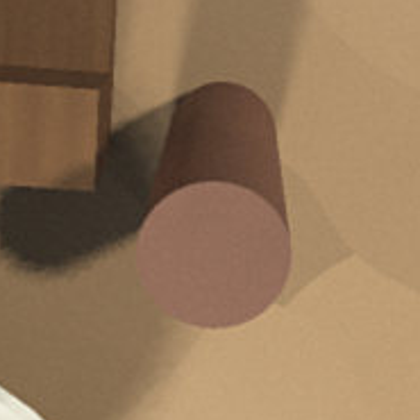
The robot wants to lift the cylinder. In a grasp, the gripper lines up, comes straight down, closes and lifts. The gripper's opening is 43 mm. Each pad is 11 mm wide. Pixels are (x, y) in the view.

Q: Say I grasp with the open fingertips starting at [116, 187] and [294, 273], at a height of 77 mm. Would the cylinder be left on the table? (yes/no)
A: no
